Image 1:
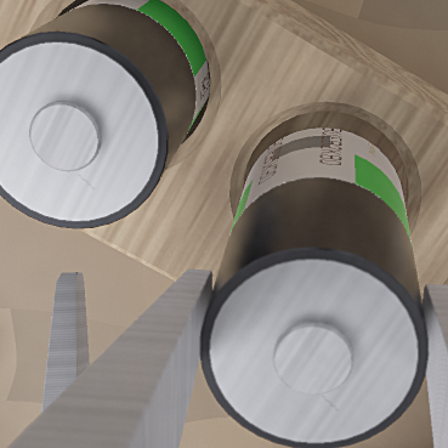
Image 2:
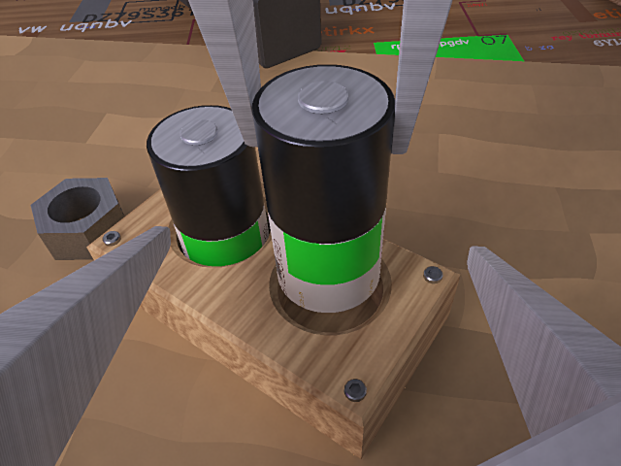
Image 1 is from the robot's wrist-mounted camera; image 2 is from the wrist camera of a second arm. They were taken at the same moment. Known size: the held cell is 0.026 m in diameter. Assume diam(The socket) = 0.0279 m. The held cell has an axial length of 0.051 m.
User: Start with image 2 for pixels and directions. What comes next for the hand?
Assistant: It's lined up and straight, so guide it straight in.

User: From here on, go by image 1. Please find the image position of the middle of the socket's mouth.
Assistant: [325, 196]

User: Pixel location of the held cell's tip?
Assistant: [322, 205]

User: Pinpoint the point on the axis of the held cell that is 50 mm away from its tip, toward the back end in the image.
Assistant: [313, 355]

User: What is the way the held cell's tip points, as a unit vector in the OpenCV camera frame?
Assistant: [0.04, -0.40, 0.92]

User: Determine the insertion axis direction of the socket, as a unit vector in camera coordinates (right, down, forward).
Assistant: [0.04, -0.40, 0.92]

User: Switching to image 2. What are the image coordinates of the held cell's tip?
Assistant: [328, 270]

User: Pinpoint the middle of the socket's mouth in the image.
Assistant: [330, 281]

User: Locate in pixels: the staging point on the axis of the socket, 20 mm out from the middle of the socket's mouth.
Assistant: [328, 230]

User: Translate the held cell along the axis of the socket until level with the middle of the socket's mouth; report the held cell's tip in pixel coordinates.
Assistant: [328, 281]

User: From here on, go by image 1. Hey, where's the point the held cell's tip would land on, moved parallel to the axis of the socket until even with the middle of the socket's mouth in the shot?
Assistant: [323, 196]
